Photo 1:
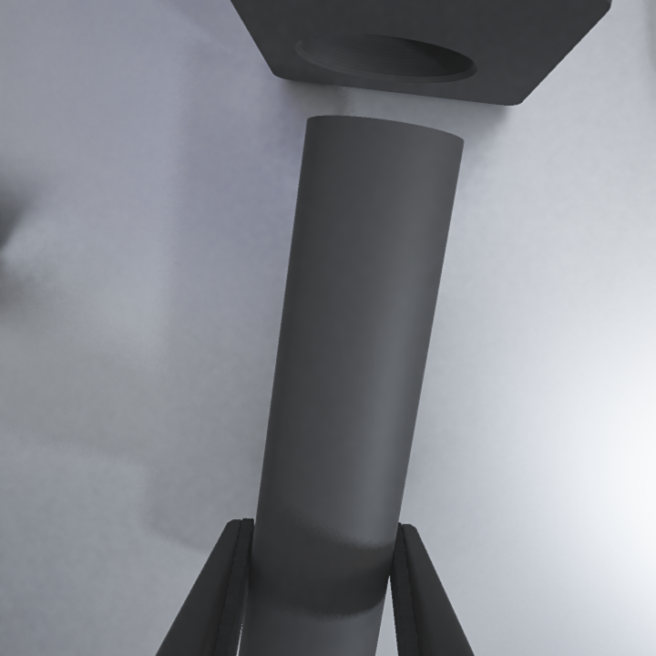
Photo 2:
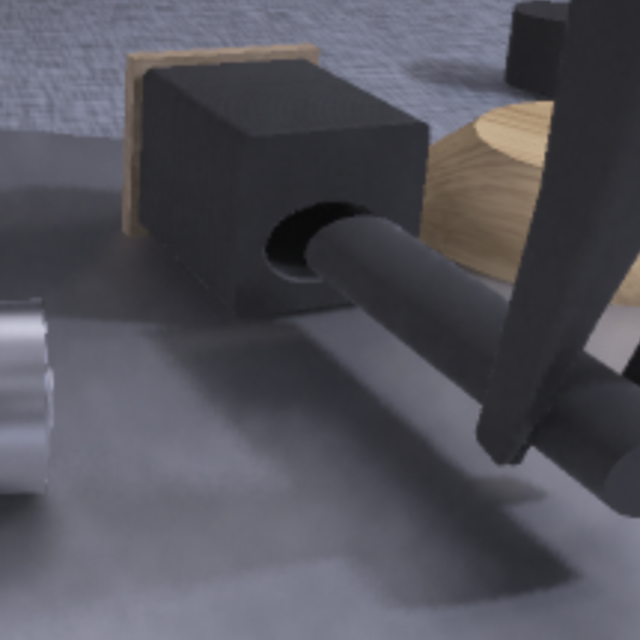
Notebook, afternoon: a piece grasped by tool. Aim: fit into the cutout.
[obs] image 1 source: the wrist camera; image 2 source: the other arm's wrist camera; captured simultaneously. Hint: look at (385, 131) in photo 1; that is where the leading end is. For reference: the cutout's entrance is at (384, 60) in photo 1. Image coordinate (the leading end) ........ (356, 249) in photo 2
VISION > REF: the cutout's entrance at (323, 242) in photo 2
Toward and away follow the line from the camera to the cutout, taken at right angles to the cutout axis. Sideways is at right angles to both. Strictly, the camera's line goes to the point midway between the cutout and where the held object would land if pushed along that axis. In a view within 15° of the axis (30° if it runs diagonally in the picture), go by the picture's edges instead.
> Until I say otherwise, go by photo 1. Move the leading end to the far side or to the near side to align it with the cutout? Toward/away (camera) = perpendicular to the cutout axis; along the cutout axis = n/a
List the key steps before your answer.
Photo 1: leading end at (385, 131), cutout at (384, 60)
Photo 2: leading end at (356, 249), cutout at (323, 242)
Let g be the gap along the axis, d the offset away from photo 1's camera, and s the offset to the right in photo 1
s ≈ 1.8 mm
In photo 1 it looks 10.0 mm out along the axis: 0.95 g + 0.32 d = 10.0
In photo 2 it looks -3.2 mm across the axis (down is positive): 0.81 d - 0.59 s = -3.2
Solving: g = 11.4 mm, d = -2.6 mm
Final answer: Far side
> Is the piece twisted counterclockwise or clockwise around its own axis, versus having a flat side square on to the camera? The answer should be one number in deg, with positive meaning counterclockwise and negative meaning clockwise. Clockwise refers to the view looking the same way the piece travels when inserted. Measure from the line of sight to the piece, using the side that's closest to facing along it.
-4
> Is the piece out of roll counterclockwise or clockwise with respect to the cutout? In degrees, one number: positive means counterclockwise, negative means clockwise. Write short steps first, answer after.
Across its leading end, its midline runs from (308, 120) to (462, 142)
Matched to the cutout, that would run from (308, 122) to (463, 141)
So it's rolled about 5° clockwise
Final answer: -5
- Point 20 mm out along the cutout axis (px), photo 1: (366, 186)
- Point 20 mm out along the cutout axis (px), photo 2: (368, 276)
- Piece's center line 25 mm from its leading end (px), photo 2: (418, 294)
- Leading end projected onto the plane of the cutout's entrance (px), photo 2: (331, 230)
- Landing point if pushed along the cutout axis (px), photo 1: (396, 56)
